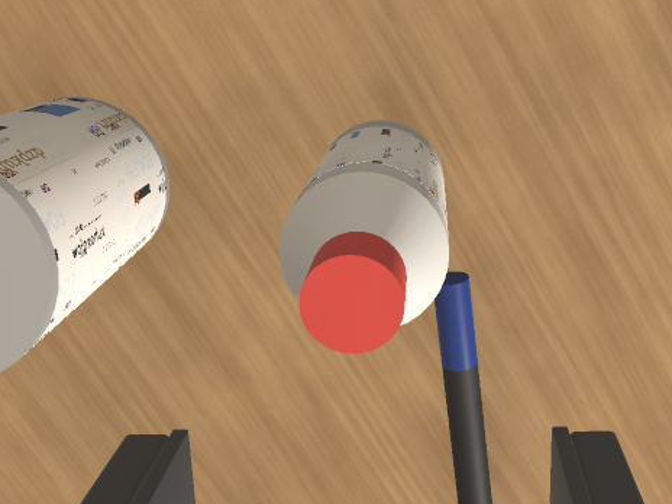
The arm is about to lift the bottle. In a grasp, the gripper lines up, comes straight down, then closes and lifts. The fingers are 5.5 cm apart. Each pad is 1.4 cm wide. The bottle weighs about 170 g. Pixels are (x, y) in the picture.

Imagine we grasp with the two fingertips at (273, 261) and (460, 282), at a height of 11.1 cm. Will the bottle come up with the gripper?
Yes
